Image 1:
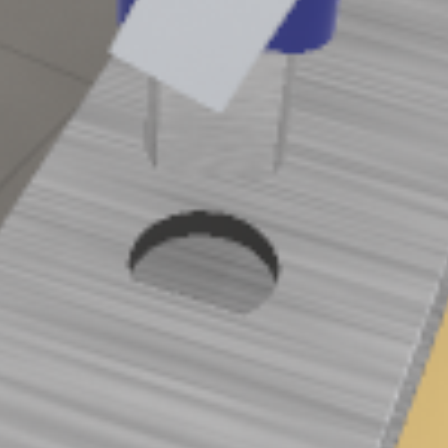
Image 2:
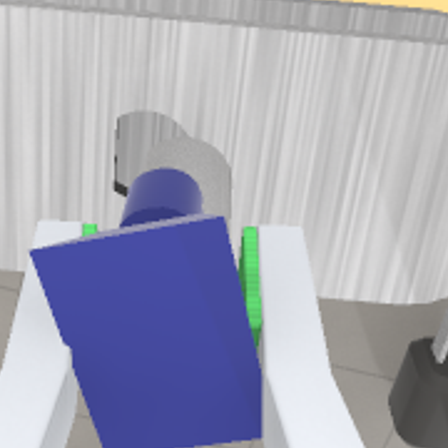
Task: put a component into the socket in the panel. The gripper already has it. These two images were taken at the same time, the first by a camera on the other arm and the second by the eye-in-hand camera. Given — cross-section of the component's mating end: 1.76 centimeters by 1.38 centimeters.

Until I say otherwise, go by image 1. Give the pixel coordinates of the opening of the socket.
(204, 265)

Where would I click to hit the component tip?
(215, 148)

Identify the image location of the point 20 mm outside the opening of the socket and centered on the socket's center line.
(211, 152)

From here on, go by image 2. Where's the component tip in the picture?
(184, 179)

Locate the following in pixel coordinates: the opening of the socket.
(145, 157)

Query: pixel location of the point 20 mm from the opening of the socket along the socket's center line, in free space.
(137, 202)

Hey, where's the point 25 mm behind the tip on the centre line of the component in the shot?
(174, 247)

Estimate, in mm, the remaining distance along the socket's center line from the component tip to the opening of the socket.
13.0 mm

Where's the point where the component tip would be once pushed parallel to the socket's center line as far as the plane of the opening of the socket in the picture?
(186, 151)

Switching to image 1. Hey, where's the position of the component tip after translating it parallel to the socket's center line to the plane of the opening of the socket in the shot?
(210, 219)

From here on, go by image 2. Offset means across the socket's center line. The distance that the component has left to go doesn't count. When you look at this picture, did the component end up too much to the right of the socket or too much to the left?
right

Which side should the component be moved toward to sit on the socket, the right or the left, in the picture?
left

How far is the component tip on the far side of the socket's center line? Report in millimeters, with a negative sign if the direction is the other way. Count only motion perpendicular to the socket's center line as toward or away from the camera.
-2.2

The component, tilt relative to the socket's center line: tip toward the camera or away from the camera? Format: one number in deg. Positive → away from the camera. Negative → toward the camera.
-1

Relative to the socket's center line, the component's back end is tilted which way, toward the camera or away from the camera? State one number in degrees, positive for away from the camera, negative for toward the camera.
+1

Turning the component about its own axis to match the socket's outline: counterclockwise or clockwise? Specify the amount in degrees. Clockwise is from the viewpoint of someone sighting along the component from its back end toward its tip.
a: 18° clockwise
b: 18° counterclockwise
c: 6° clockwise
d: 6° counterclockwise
a

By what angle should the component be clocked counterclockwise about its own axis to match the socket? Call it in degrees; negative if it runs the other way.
-18
